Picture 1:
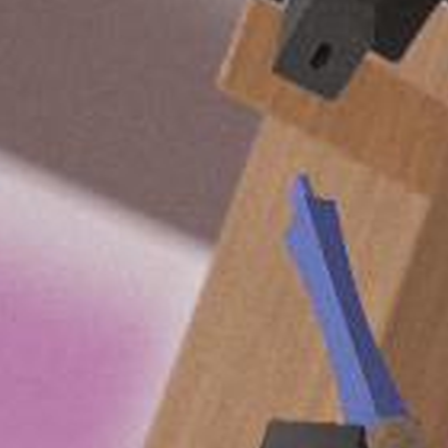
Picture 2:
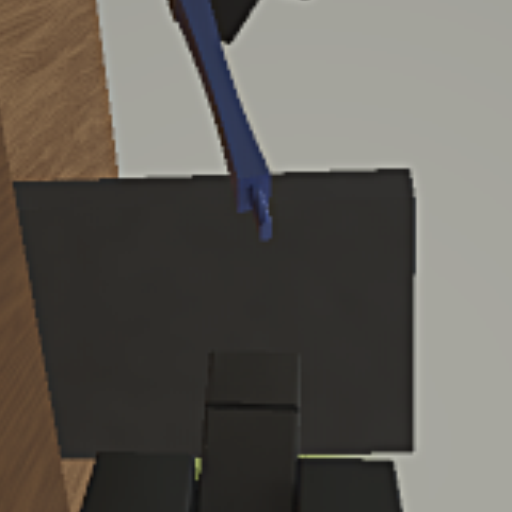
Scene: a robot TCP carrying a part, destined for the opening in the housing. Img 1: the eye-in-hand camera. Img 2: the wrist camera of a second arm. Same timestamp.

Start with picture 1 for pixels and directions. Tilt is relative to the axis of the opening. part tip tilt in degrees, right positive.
-20
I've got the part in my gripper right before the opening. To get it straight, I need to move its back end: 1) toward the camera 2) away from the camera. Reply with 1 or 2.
2
